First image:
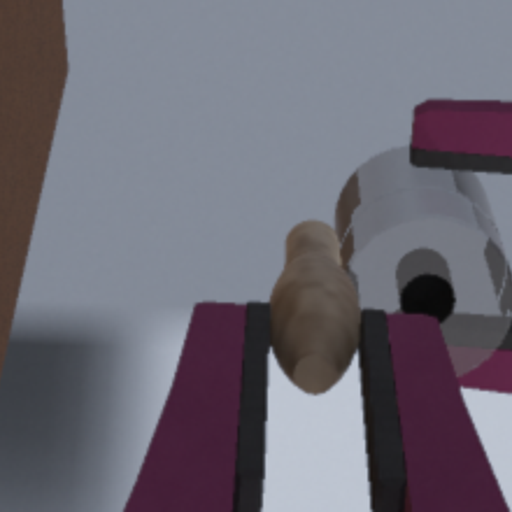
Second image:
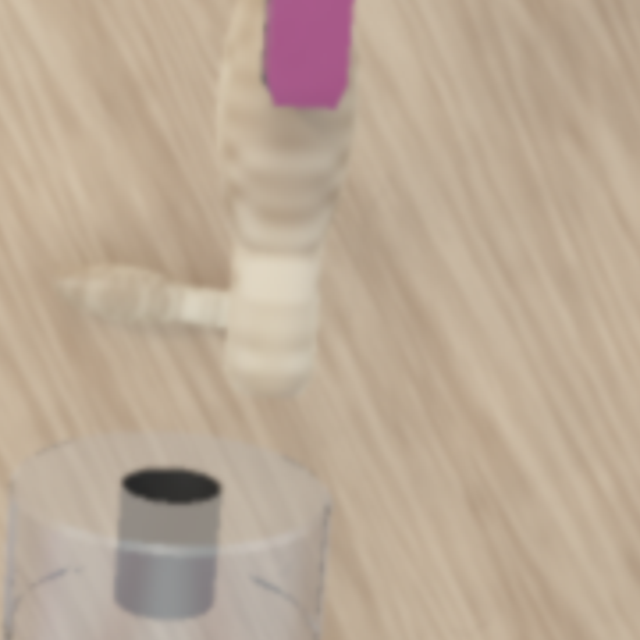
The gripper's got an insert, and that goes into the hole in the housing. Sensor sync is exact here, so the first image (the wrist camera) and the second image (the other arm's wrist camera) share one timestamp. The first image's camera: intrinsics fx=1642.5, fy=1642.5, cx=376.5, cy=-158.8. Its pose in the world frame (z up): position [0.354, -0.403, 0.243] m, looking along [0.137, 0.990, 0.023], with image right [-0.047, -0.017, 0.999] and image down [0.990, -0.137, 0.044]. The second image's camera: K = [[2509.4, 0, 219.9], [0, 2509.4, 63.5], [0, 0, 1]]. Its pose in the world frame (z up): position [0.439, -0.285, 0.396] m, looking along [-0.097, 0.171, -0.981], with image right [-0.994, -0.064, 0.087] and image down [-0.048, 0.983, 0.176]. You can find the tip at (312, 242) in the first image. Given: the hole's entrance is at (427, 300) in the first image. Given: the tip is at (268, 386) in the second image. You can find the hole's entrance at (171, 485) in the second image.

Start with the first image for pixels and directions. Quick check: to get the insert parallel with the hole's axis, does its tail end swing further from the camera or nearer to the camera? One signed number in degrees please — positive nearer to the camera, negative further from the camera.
0
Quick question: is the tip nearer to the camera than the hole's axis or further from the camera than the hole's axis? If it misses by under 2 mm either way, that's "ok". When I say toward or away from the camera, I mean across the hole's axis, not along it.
Nearer
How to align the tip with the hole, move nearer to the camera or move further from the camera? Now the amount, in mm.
Further, 9 mm
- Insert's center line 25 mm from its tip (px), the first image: (314, 349)
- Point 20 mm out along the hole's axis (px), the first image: (444, 388)
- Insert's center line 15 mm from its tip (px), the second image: (284, 158)
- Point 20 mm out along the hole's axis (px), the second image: (193, 155)
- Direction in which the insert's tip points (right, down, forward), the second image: [-0.06, 0.98, 0.20]
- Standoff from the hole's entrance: 2 mm
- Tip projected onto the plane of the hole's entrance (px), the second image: (266, 415)
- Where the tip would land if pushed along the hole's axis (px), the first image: (311, 235)
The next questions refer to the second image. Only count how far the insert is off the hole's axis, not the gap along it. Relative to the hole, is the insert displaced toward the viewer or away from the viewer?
Away from the viewer
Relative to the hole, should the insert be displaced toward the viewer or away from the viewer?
Toward the viewer
